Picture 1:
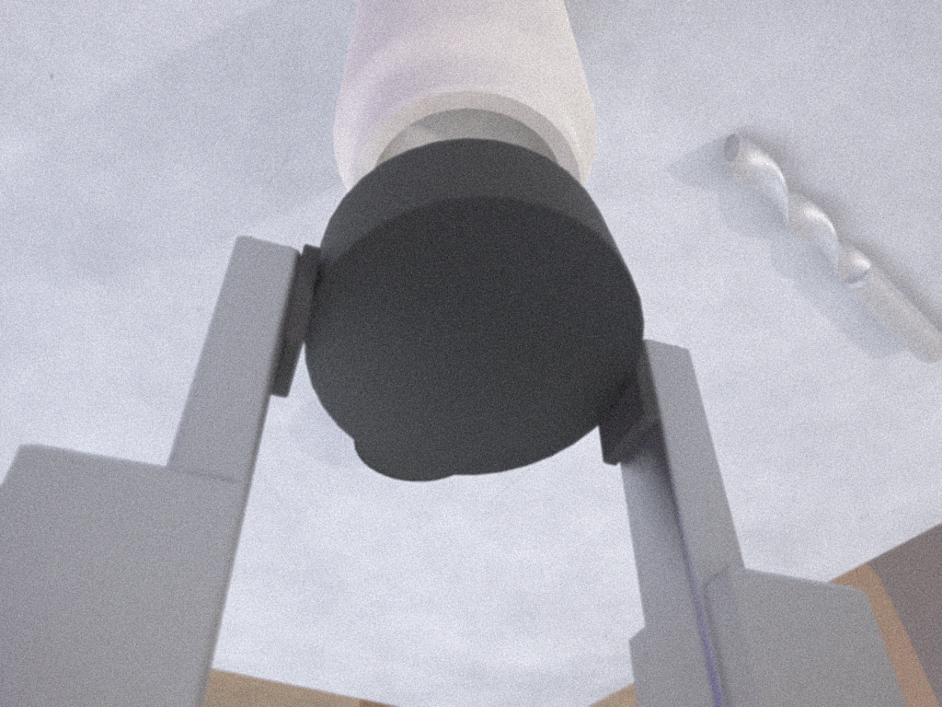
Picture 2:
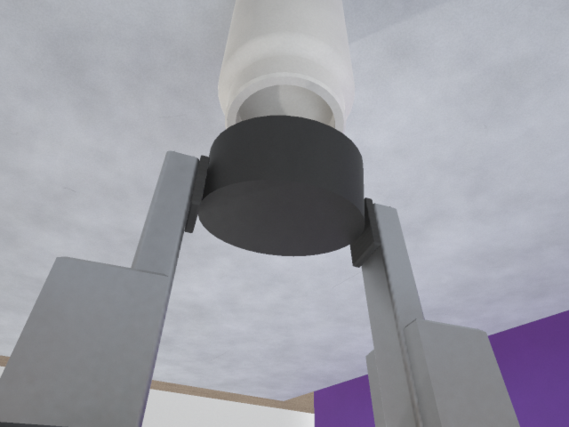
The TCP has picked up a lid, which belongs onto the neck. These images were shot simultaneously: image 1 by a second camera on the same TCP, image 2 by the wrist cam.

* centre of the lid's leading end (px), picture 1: (466,281)
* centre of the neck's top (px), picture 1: (467,199)
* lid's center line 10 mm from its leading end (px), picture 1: (471,317)
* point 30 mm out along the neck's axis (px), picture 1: (471,319)
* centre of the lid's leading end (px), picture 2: (285,167)
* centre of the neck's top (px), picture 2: (285,128)
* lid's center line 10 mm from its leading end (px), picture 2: (283,196)
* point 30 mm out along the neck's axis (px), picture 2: (283,198)
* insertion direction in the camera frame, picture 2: [0.02, -0.80, 0.61]
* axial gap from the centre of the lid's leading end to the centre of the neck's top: 19.5 mm
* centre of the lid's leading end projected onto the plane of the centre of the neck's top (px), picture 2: (287,124)
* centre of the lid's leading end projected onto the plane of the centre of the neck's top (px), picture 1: (463,207)
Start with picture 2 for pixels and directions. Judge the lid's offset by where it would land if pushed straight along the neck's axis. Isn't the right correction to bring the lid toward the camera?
No
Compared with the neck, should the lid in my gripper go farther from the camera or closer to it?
It should go farther from the camera.
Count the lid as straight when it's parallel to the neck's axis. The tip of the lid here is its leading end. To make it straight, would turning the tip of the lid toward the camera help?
No
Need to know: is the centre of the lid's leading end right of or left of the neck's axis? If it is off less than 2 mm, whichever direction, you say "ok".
ok
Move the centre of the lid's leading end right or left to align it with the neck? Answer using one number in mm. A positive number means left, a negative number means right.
0.5
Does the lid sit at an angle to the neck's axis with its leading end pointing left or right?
right
